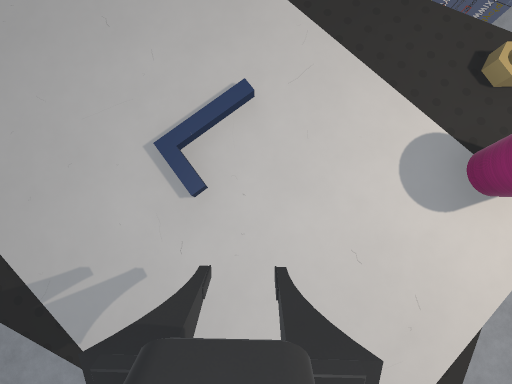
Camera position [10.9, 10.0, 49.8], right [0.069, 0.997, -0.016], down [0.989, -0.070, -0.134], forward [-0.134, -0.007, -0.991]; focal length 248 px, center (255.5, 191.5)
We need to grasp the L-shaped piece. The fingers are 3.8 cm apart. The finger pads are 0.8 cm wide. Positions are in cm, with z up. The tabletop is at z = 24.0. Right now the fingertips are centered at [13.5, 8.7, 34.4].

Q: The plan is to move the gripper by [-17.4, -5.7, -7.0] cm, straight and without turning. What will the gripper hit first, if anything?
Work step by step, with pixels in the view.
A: Path of the gripper's tip: [242, 271] to [178, 78]
Height above the table: 10.4 cm to 3.4 cm
Nothing is in the way.
Answer: Nothing
